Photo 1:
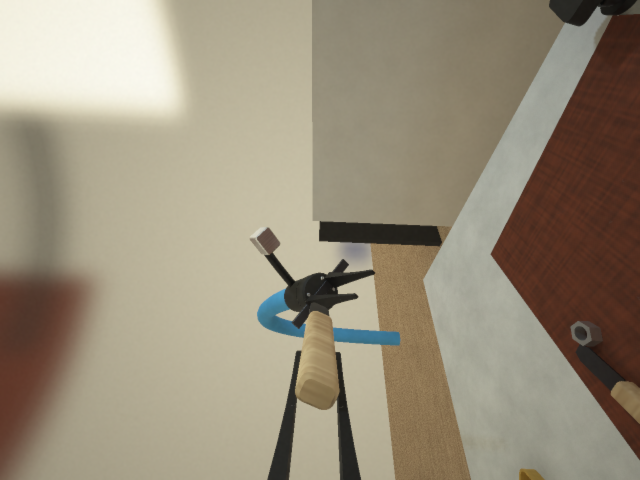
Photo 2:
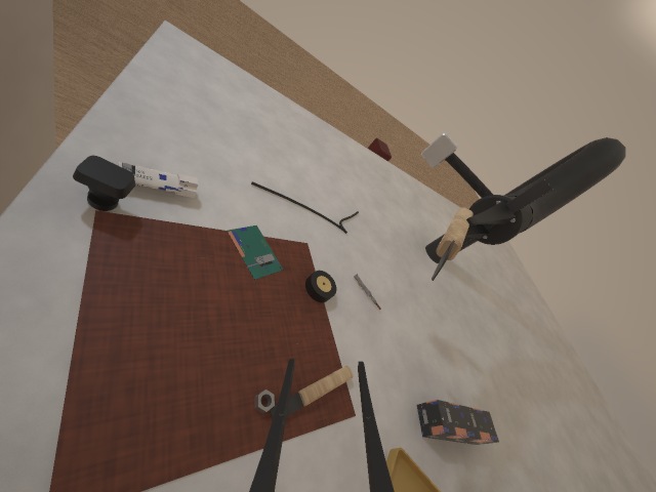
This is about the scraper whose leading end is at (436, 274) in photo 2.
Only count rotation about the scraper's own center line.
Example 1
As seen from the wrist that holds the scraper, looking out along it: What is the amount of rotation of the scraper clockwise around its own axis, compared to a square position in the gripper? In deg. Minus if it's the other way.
23
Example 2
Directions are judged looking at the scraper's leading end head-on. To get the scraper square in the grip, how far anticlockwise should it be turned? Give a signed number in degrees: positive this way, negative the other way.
-23
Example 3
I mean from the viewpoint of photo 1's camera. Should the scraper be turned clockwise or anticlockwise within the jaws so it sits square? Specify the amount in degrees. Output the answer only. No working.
23 deg anticlockwise
